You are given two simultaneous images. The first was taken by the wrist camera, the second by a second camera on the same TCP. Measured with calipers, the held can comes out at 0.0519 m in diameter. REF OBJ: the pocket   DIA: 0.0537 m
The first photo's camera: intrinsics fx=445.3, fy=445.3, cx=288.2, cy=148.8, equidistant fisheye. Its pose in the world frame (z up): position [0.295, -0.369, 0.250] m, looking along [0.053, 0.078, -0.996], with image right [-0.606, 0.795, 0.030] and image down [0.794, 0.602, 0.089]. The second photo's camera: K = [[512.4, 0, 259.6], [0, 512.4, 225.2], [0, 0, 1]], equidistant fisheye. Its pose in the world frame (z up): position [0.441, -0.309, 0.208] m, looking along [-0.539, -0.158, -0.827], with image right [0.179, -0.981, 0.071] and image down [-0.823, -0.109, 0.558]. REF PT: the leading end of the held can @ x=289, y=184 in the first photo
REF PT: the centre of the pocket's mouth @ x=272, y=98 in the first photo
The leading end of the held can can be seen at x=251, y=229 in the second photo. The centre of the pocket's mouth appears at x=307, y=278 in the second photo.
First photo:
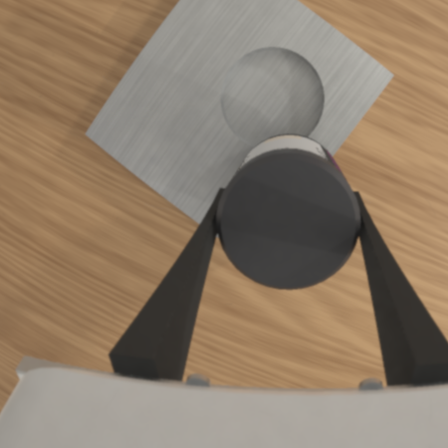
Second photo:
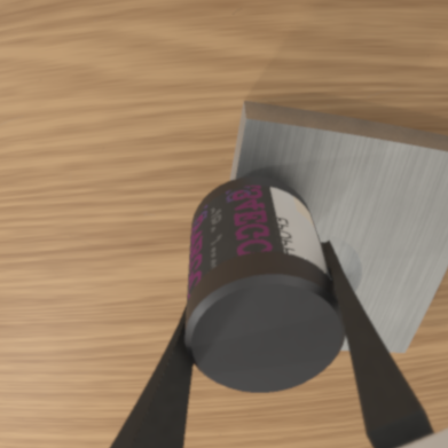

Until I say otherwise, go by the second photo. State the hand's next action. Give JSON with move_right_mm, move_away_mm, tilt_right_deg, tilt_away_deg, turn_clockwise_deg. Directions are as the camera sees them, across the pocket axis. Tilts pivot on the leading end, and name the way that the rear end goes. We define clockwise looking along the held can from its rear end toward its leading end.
{"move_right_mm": 21.3, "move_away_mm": 38.7, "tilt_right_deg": -1, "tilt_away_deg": 3, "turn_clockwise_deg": 0}

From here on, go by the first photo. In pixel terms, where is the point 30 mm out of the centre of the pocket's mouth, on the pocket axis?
x=272, y=96

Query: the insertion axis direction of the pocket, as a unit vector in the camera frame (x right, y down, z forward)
[-0.03, -0.09, 1.00]

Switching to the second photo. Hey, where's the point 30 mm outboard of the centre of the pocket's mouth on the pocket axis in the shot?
x=317, y=322

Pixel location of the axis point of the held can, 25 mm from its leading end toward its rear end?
x=256, y=262

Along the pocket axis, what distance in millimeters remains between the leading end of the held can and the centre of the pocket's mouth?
6.6 mm

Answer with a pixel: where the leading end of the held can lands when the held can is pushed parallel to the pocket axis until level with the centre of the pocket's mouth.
x=250, y=220

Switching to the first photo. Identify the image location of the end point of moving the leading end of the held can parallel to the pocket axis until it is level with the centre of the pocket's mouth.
x=288, y=182
